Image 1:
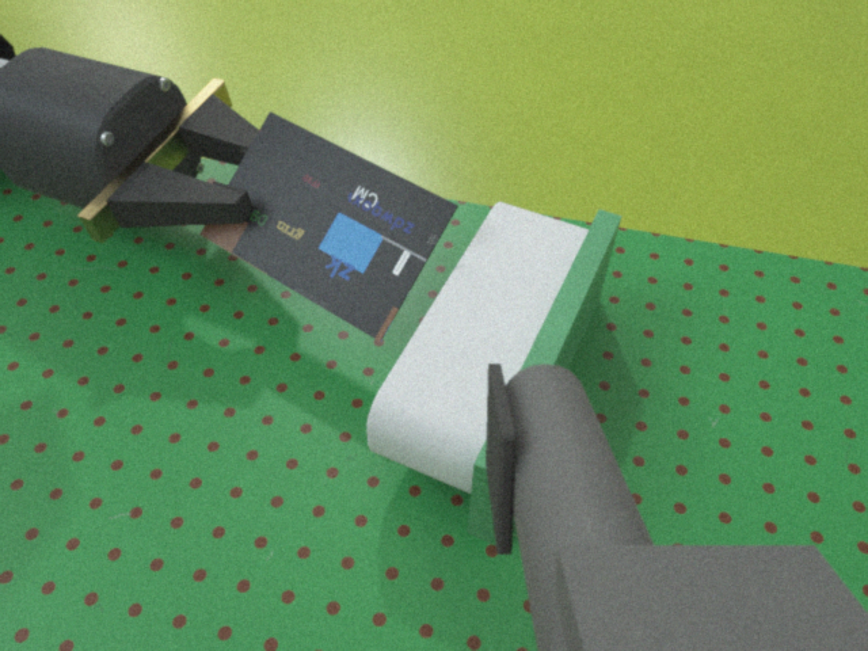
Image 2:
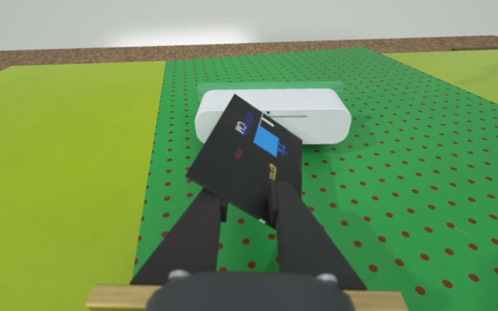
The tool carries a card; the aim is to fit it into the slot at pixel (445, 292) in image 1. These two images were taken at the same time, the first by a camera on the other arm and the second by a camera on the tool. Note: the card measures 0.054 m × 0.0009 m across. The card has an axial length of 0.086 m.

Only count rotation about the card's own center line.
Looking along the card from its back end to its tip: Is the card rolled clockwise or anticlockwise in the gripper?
clockwise
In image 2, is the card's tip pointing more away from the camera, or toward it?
away
